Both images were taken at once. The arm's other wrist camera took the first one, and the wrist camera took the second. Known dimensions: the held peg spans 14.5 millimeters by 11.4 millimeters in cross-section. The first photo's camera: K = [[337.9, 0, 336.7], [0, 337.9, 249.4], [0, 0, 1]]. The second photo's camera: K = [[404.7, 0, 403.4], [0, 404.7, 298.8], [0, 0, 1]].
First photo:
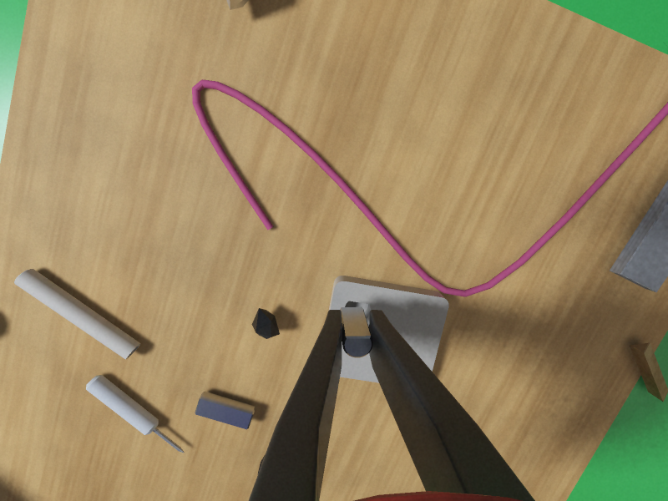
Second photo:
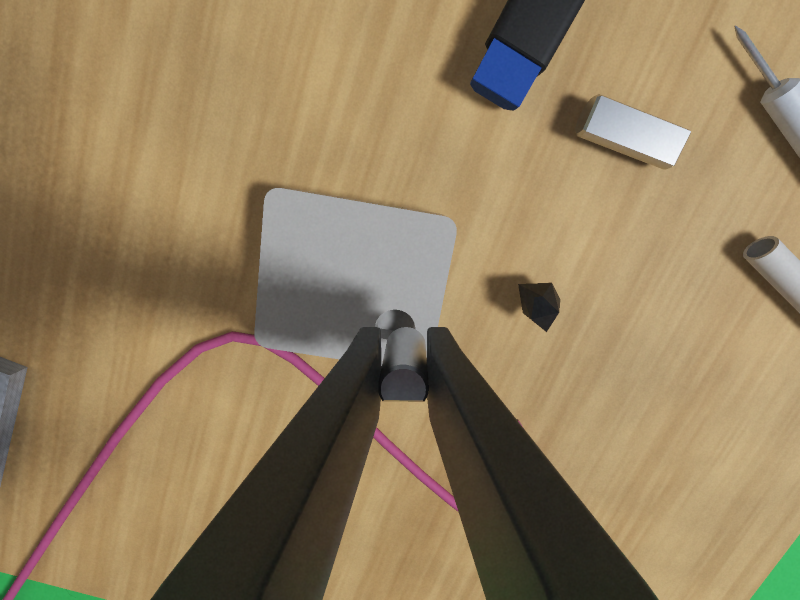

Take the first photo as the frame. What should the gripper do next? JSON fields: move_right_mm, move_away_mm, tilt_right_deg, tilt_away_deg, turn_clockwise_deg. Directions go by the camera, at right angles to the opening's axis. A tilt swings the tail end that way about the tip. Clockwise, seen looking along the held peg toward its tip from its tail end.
{"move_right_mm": 3.8, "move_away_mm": 3.2, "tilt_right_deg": -1, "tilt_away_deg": -2, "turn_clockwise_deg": 10}
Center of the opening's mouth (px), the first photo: (357, 310)
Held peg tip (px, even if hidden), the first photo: (351, 313)
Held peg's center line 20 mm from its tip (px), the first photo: (354, 329)
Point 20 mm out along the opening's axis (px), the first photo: (360, 323)
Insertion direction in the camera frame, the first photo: [-0.02, -0.20, 0.98]
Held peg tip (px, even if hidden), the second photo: (406, 345)
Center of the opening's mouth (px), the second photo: (395, 329)
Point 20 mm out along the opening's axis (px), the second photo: (393, 348)
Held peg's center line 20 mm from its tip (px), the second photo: (404, 366)
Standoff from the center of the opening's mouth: 11 mm
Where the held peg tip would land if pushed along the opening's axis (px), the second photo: (406, 334)
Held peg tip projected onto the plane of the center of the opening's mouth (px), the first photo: (350, 306)
